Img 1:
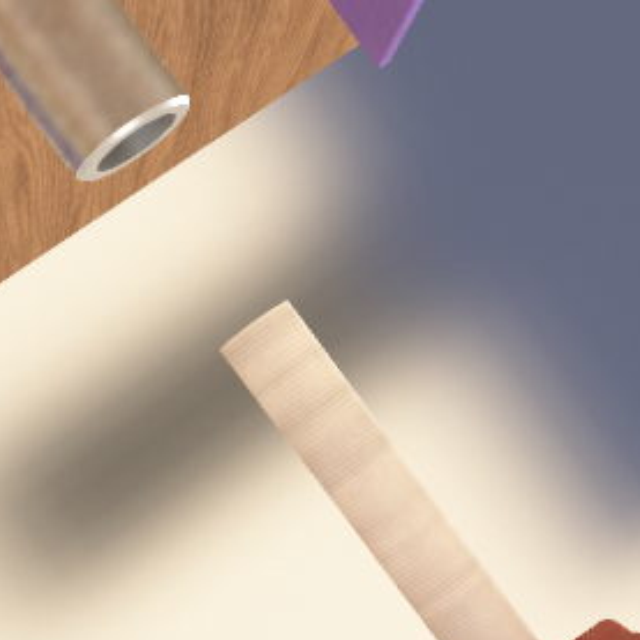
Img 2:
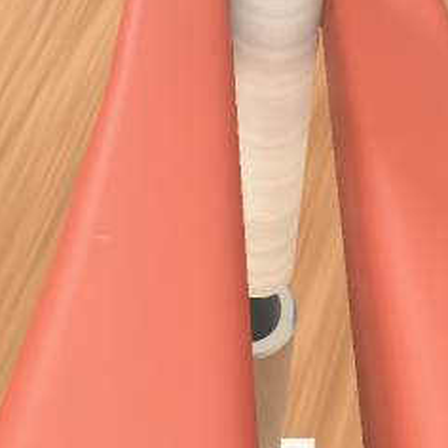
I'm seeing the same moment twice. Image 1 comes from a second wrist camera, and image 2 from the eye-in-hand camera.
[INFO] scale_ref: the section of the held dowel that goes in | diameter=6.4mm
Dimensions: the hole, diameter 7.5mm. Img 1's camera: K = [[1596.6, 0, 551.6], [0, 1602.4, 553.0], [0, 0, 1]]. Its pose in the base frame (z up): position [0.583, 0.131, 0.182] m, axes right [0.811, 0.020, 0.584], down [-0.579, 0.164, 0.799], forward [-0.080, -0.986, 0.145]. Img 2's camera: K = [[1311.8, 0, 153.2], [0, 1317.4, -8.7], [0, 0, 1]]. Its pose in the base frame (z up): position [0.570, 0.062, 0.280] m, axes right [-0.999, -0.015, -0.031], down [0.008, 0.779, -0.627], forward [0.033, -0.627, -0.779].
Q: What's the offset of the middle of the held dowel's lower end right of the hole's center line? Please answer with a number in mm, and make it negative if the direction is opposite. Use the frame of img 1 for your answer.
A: -1.1
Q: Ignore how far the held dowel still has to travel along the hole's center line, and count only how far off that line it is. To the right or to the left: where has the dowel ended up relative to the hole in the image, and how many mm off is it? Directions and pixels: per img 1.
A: To the left, 1.1 mm
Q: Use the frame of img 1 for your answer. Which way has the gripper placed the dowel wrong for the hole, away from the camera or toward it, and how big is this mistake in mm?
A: Toward the camera, 3.5 mm.
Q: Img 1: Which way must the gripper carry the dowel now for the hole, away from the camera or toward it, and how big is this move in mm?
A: Away from the camera, 3.5 mm.
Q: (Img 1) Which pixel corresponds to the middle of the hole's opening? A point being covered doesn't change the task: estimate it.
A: [136, 142]
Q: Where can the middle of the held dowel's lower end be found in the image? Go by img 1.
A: [253, 325]
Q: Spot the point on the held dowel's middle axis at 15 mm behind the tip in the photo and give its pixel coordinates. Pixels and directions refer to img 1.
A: [371, 484]
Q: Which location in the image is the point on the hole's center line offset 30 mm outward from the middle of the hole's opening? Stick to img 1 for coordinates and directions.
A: [370, 457]
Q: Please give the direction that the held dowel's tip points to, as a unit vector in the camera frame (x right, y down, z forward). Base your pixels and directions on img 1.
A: [-0.58, -0.80, -0.14]
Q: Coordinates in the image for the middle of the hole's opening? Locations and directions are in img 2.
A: [244, 308]
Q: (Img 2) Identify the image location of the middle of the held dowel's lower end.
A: [257, 264]
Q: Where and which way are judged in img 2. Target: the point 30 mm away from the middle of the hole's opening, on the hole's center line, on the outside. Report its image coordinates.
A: [253, 148]
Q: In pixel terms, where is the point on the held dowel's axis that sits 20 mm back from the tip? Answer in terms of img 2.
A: [265, 143]
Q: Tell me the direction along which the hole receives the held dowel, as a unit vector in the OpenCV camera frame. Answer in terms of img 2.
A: [0.03, 0.63, 0.78]
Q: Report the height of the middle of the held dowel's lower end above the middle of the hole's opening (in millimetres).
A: 16.6
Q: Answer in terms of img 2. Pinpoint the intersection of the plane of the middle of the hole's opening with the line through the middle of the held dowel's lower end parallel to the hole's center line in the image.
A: [252, 342]
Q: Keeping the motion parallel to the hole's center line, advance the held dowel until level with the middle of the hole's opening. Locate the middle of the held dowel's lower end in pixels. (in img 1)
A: [118, 143]
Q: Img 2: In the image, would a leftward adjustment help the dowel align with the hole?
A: Yes
